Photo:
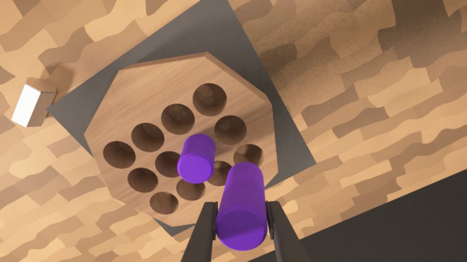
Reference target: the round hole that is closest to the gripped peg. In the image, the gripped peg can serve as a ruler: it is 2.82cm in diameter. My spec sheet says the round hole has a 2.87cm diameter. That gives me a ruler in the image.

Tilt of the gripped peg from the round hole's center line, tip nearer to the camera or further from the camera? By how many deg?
Further, 11.3°
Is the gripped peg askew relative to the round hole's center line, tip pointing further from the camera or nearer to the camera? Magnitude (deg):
Further, 11.3°
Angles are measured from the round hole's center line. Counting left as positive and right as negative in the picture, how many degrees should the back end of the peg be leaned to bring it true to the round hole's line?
-5.0°
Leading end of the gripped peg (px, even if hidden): (245, 177)
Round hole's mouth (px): (248, 157)
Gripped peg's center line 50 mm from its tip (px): (242, 212)
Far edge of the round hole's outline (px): (250, 170)
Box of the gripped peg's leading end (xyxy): [230, 163, 260, 191]
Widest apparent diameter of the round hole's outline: 31 px
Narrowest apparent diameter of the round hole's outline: 27 px
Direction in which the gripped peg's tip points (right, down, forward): [0.08, -0.23, 0.97]
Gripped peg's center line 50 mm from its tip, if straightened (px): (251, 225)
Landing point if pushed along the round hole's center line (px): (242, 156)
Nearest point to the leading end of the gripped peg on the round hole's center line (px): (252, 178)
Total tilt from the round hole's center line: 12.3°
